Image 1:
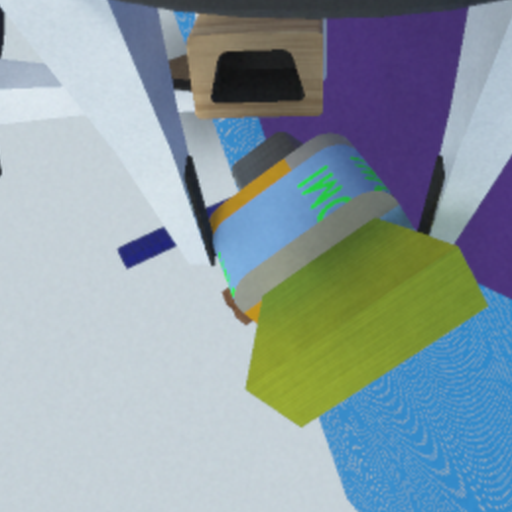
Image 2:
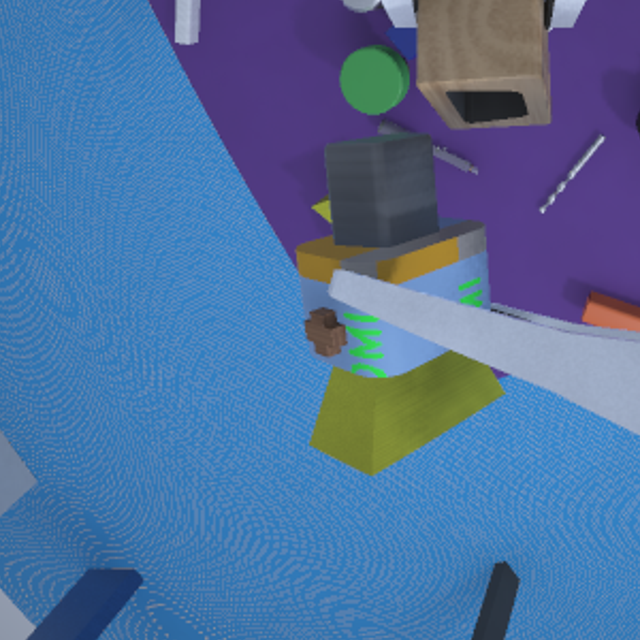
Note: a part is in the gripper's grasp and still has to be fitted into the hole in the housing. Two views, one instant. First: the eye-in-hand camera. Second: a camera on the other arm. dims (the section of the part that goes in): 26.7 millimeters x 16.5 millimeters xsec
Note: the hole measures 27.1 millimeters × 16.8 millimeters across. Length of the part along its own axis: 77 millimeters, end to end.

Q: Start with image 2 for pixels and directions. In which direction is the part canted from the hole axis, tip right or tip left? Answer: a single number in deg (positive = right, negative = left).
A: -4

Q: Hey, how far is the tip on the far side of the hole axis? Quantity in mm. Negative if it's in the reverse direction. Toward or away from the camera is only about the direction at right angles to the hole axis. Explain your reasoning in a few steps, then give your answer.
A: Image 2: tip at (383, 138), hole at (490, 106)
Image 1: tip at (269, 164), hole at (256, 76)
Let g be the gap along the axis, d the offset away from image 2's camera, and s the offset to the right in image 2
s ≈ -25.6 mm
In image 2 it looks 7.1 mm out along the axis: 0.96 g + 0.29 d + 0.02 s = 7.1
In image 1 it looks 8.2 mm across the axis (right is positive): 1.0 d + 0.01 s = 8.2
Solving: g = 5.4 mm, d = 8.5 mm
Answer: 8.5

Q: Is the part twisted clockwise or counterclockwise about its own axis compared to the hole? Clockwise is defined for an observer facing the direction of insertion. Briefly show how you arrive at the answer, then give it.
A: Across its tip, its midline runs from (345, 144) to (418, 132)
Matched to the hole, that would run from (368, 143) to (397, 133)
So it's rolled about 30° counterclockwise
Answer: counterclockwise

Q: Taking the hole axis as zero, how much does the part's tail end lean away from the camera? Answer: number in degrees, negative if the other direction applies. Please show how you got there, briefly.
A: If it were straight, the part would be seen about 75° from end-on
It's seen about 94° from end-on
Its tail end leans 94 - 75 = 19° away from the camera, so its tip points toward the camera
Answer: 19
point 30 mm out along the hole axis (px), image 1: (247, 127)
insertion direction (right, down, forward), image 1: [0.02, -0.81, 0.59]
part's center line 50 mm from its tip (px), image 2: (401, 330)
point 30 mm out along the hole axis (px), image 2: (492, 233)
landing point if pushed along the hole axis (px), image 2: (384, 116)
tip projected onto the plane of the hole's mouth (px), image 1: (270, 154)

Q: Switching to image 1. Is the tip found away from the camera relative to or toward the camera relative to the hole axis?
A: away

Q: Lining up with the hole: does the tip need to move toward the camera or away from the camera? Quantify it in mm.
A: toward, 26.1 mm
